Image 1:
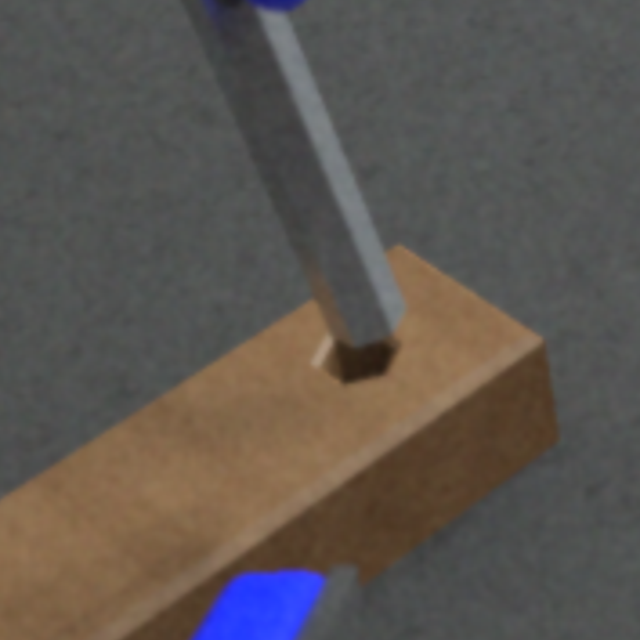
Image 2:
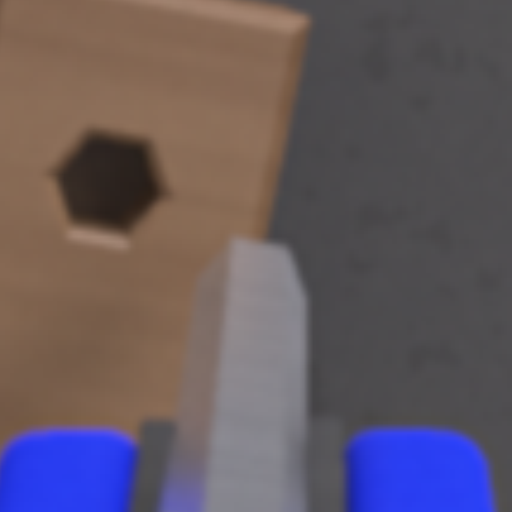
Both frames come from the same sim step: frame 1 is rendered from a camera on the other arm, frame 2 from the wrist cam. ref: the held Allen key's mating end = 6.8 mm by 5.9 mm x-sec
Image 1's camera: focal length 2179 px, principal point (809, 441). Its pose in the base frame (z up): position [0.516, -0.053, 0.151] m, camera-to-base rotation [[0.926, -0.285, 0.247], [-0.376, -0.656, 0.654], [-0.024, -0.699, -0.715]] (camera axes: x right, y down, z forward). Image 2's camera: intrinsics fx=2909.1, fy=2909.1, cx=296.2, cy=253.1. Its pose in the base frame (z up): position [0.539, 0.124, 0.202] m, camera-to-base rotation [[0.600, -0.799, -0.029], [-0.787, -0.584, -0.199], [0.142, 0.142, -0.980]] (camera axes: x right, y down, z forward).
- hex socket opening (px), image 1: (357, 353)
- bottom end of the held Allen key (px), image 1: (370, 324)
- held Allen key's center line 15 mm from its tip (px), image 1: (311, 187)
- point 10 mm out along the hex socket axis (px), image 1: (337, 271)
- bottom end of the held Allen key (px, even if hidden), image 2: (251, 287)
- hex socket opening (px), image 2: (109, 188)
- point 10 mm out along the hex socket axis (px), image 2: (121, 207)
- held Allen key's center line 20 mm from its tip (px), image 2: (246, 365)
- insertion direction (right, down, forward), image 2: [-0.14, -0.14, 0.98]
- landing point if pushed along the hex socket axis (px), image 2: (229, 260)
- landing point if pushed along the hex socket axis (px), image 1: (391, 416)
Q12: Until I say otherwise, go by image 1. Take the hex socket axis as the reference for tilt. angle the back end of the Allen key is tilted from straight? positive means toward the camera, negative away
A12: -3.6°
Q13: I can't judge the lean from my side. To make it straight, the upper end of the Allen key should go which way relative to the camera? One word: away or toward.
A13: toward
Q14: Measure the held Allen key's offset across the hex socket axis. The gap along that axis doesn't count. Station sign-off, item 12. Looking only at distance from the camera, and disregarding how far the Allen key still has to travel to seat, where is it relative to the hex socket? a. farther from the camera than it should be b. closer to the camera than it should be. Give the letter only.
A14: b
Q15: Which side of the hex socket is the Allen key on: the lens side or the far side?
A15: the lens side
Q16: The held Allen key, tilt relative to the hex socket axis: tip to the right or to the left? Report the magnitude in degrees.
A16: 8.1° right
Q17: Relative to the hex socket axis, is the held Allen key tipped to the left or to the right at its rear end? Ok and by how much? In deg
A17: 8.1° left
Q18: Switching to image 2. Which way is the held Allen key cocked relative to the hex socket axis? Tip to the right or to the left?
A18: right
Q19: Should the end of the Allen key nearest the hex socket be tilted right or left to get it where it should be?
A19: left
